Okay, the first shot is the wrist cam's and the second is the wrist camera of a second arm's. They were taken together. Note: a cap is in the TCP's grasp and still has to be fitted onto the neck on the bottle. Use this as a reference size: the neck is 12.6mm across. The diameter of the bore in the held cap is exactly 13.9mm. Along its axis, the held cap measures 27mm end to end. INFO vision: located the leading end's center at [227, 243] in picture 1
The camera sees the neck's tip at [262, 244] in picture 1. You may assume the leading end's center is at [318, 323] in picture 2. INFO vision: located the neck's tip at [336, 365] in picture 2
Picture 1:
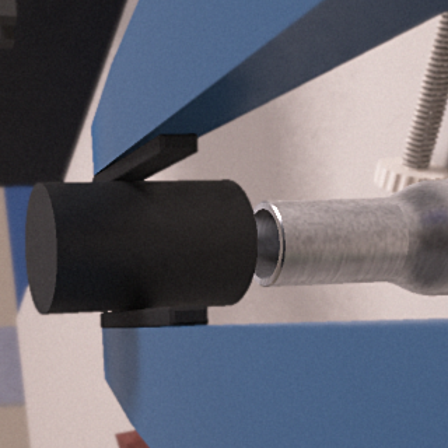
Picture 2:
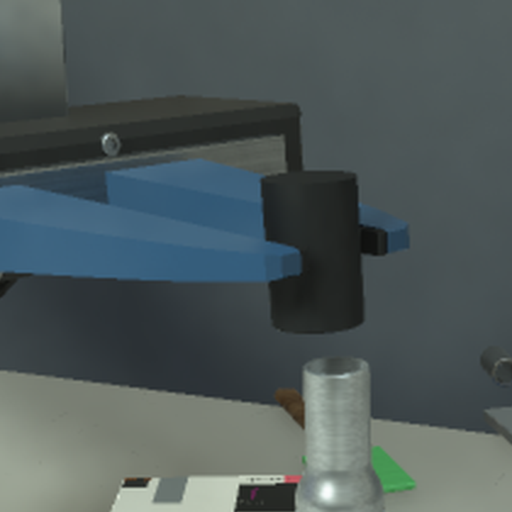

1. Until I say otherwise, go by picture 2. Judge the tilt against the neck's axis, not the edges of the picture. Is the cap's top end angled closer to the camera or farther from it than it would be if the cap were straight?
It's angled farther from the camera.
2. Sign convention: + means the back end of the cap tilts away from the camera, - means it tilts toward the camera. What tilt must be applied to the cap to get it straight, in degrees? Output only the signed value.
-2.1
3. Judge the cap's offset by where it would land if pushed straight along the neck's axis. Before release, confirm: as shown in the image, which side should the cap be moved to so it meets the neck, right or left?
Right
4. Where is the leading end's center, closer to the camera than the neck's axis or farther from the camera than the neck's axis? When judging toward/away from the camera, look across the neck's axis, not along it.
farther
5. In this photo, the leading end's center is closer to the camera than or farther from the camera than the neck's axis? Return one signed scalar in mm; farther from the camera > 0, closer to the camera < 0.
3.4
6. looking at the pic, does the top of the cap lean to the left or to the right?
left
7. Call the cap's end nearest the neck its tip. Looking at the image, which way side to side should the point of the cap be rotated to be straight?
Left
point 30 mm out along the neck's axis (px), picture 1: [62, 251]
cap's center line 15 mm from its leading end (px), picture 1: [125, 246]
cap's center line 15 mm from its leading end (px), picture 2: [313, 243]
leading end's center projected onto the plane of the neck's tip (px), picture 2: [319, 360]
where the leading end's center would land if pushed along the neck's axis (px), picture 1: [277, 241]
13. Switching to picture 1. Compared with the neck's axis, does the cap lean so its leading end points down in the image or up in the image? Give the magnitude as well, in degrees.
0.2 deg down
